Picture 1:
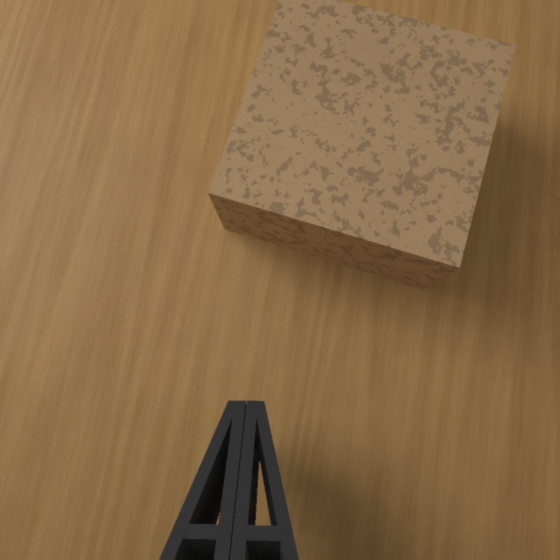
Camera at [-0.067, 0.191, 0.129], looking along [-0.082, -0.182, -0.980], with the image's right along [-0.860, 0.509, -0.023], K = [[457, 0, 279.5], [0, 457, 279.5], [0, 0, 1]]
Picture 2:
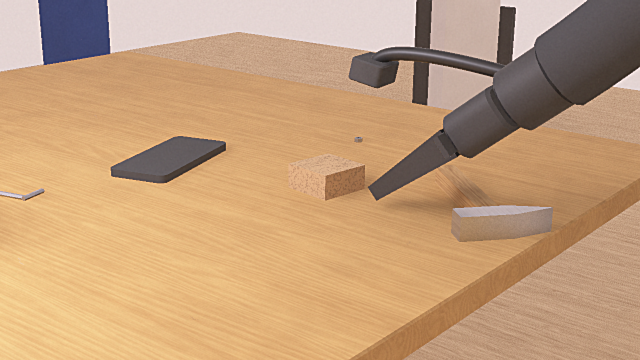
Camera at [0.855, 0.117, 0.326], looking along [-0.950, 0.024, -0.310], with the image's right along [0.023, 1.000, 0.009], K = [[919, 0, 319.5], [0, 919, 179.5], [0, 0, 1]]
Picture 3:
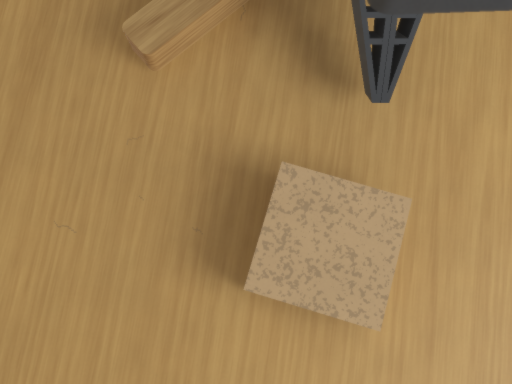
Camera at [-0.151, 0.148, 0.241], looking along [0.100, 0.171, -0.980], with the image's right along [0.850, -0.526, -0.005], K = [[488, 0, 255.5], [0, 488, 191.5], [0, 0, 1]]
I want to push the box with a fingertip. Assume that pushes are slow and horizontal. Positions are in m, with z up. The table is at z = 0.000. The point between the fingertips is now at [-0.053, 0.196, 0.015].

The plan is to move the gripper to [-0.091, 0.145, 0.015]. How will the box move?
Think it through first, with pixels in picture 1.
The push goes from [248, 422] to [277, 174].
In picture 1, it goes mostly up.
The center of mass is at [357, 145].
The push's line passes left of the center of mass.
Pushing up, left of the center of mass, turns it clockwise.
Answer: It slides, and turns clockwise by about 20° (seen from above).

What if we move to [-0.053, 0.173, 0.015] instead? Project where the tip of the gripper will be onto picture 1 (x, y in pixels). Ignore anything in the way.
[201, 337]

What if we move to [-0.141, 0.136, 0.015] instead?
[417, 59]

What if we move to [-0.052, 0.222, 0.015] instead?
[301, 528]
